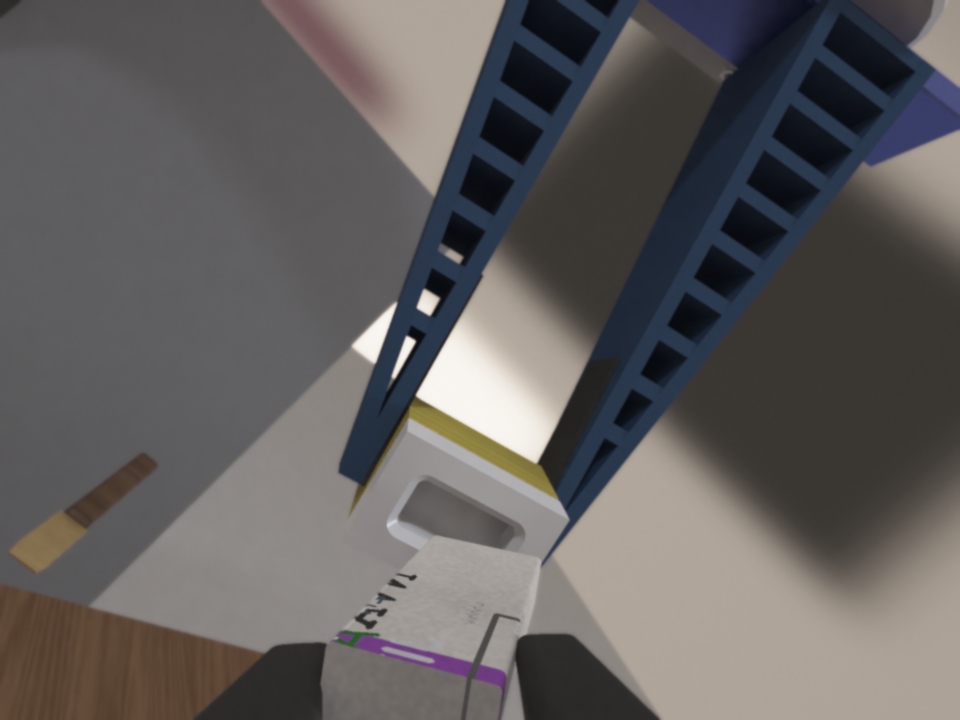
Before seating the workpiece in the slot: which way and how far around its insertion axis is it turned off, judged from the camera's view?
counterclockwise 23°
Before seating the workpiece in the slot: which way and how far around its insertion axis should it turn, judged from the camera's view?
clockwise 23°
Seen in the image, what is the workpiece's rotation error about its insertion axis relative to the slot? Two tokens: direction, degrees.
anticlockwise 23
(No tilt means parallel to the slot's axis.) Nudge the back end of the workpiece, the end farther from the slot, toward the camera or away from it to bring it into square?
Away from it
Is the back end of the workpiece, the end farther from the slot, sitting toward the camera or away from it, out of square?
Toward the camera
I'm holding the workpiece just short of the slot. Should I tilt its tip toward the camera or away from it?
Toward the camera.
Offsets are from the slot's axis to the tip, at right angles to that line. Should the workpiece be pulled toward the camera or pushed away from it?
pulled
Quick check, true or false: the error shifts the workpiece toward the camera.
False
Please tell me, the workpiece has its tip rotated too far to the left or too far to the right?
Too far to the right.
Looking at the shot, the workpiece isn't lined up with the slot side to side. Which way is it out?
Right
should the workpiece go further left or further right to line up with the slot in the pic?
further left
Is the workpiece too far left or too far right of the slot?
right
